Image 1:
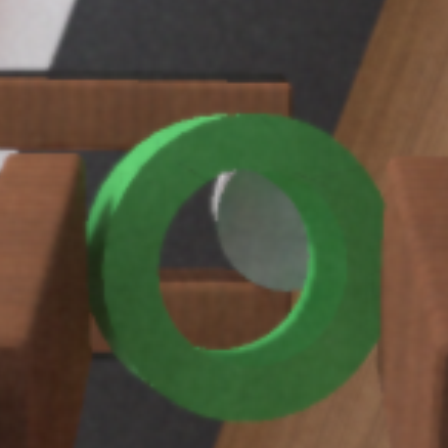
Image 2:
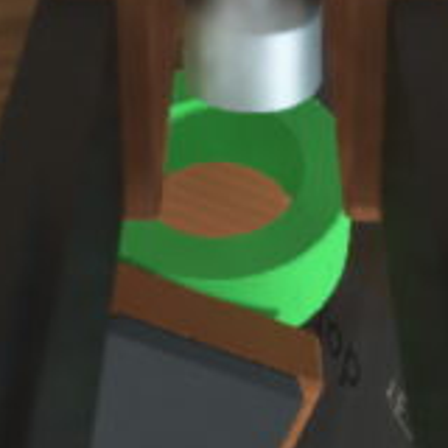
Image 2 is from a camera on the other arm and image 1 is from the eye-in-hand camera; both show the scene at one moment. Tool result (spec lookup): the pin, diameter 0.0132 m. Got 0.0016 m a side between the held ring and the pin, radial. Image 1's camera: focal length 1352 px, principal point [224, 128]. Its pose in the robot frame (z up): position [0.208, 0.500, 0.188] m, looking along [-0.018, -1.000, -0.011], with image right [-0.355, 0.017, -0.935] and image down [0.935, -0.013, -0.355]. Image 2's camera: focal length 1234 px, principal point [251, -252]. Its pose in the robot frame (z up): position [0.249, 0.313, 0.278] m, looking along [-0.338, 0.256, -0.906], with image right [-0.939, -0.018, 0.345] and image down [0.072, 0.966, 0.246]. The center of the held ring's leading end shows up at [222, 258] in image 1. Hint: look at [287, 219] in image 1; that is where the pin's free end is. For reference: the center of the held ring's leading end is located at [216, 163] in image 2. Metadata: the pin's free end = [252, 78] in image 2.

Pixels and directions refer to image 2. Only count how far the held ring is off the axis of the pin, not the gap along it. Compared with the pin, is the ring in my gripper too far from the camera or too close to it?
It's too close to the camera.

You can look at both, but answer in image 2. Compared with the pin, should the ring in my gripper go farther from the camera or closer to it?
It should go farther from the camera.

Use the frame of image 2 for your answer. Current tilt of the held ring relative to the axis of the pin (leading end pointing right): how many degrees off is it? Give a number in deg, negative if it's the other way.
1

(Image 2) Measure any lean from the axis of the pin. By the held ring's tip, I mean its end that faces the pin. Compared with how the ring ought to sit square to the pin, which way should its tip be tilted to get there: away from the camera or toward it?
Away from the camera

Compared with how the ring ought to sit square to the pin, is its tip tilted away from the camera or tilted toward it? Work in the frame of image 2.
Toward it

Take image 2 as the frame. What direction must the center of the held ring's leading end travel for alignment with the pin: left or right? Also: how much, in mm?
right, 3 mm

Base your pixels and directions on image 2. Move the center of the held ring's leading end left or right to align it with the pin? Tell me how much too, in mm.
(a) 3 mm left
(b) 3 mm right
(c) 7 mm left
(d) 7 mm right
b
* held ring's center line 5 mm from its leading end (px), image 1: [239, 263]
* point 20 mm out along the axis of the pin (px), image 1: [291, 228]
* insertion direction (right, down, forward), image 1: [0.03, 0.03, 1.00]
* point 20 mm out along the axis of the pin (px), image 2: [252, 262]
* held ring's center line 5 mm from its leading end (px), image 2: [216, 199]
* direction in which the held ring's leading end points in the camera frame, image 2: [0.02, -0.86, -0.51]
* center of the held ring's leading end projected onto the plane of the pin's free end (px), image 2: [216, 107]
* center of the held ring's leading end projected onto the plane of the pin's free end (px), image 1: [224, 254]
